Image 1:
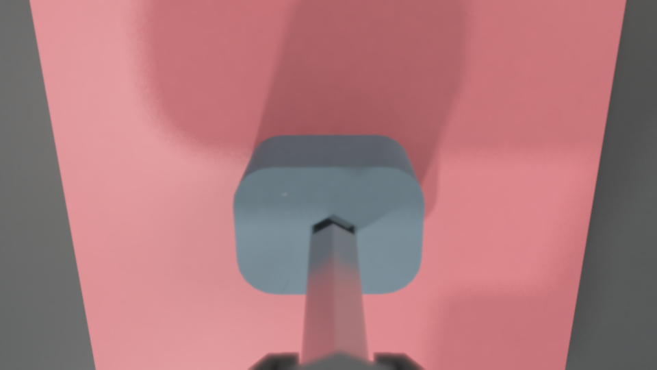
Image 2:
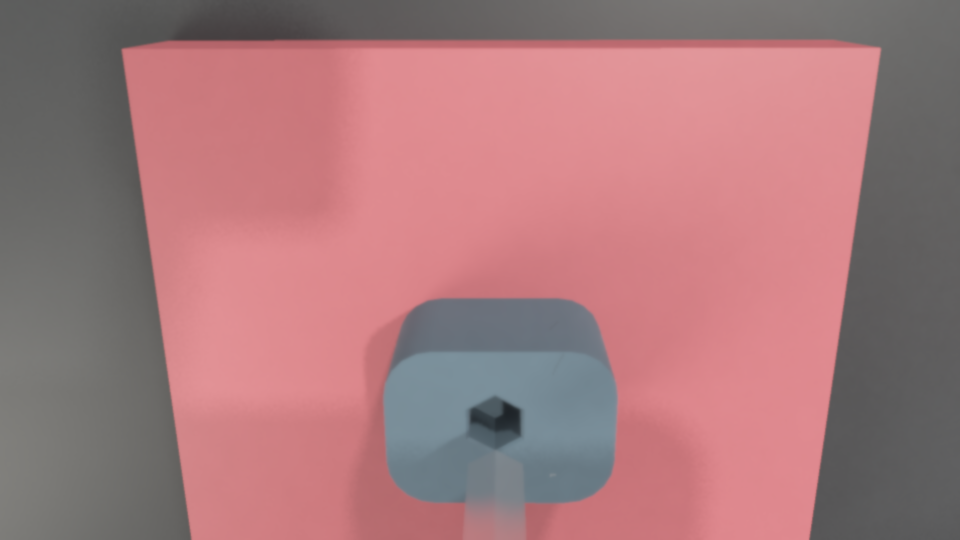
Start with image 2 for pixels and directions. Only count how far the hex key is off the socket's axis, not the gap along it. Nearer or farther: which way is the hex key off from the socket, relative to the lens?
Farther
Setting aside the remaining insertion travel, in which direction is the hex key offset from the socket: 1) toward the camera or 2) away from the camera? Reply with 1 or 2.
2
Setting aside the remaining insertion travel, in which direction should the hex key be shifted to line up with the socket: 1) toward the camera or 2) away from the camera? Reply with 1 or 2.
1
